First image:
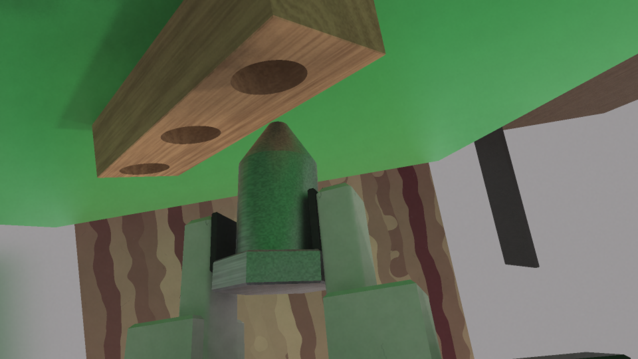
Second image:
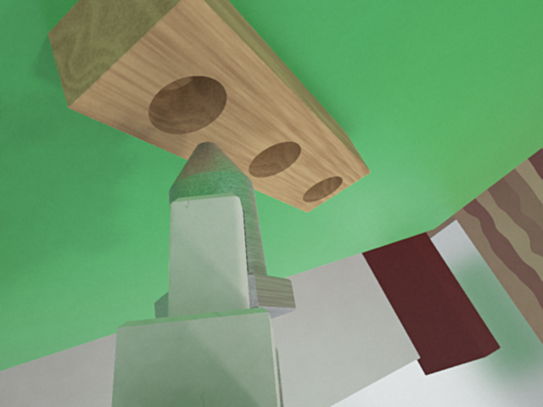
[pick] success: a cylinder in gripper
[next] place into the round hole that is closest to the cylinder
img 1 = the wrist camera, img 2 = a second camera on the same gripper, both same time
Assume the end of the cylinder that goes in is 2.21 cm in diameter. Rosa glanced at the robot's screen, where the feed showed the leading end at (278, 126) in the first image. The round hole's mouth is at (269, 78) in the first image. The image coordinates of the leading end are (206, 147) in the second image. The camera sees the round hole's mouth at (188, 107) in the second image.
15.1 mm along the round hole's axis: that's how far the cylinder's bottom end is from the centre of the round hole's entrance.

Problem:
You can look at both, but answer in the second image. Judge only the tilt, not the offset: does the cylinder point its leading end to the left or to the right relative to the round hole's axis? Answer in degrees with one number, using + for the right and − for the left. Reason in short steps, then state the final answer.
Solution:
Leading end at (206, 147)
10 mm back along its center line: (210, 179)
If it were straight, that would be at (219, 176)
The difference has a component of 9.6 px to the left
At about 3.78 px/mm, that's 9.6 / 3.78 = 2.5 mm
Its back end leans asin(2.5 / 10) = 14° that way, so its leading end points to the right
=> +14
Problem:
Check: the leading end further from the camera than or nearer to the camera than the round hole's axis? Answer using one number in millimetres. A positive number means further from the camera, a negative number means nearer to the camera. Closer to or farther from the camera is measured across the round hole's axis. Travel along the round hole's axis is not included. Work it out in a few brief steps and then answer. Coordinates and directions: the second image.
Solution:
The second image: leading end at (206, 147), round hole at (188, 107)
The first image: leading end at (278, 126), round hole at (269, 78)
Let g be the gap along the axis, d the offset away from the second image's camera, and s the offset to the right in the second image
s ≈ 0.0 mm
In the second image it looks 11.6 mm out along the axis: 0.76 g + 0.65 d = 11.6
In the first image it looks 0.0 mm across the axis (right is positive): -0.91 d + 0.42 s = 0.0
Solving: g = 15.3 mm, d = 0.0 mm
=> 0.0
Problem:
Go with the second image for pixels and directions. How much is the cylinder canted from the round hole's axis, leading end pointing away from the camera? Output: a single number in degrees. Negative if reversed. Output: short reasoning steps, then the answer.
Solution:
Leading end at (206, 147)
10 mm back along its center line: (210, 179)
If it were straight, that would be at (219, 176)
The difference has a component of 0.8 px further from the camera
At about 1.89 px/mm, that's 0.8 / 1.89 = 0.4 mm
Its back end leans asin(0.4 / 10) = 2° that way, so its leading end points nearer to the camera
=> -2
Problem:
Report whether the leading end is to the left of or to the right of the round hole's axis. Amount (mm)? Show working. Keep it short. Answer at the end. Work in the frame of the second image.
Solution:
Leading end at (206, 147), round hole at (188, 107)
Gap along the axis ≈ 15.1 mm
Pushed straight in, it lands at (189, 107)
Its miss has a component of 0.2 px to the right
Scale that way ≈ 3.46 px/mm
Offset = 0.2 / 3.46 = 0.1 mm
=> 0.1 mm right
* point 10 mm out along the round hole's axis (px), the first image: (275, 110)
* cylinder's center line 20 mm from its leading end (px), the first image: (278, 189)
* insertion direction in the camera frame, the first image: [-0.18, -0.97, 0.14]
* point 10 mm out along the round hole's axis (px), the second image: (200, 133)
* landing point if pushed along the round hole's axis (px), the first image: (269, 79)
